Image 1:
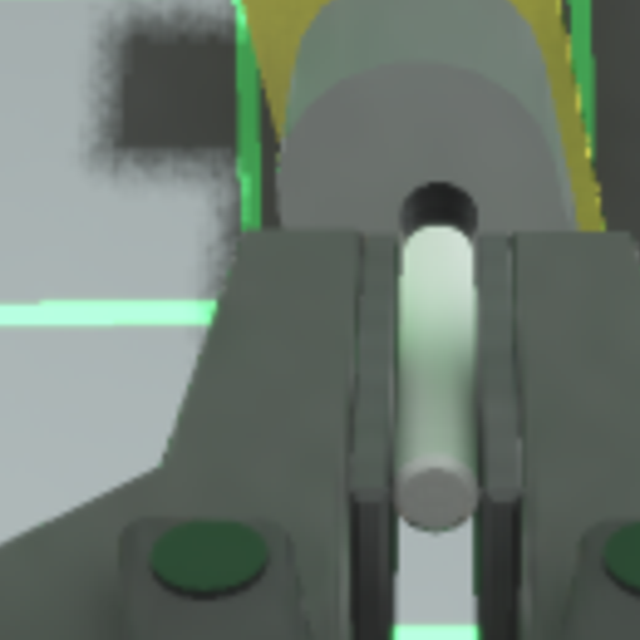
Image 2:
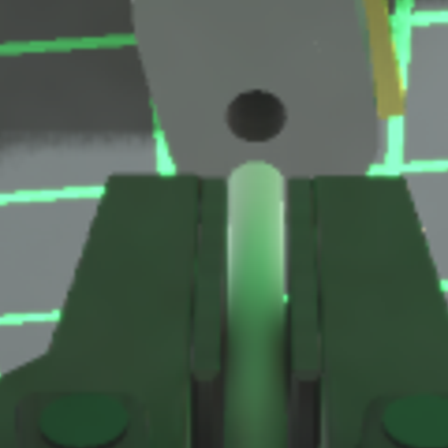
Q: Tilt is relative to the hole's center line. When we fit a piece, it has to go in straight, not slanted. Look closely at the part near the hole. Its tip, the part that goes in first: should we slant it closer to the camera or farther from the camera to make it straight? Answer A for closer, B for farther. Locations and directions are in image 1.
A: A

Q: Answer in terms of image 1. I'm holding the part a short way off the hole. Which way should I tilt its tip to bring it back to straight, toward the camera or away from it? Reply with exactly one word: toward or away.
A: toward

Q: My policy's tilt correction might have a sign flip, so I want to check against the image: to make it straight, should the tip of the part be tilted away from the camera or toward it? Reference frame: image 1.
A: The tip should be tilted toward the camera.

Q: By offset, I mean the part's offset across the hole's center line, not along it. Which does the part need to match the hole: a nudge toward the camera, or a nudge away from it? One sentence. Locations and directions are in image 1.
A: It needs a nudge away from the camera.

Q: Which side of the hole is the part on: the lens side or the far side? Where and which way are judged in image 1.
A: the lens side
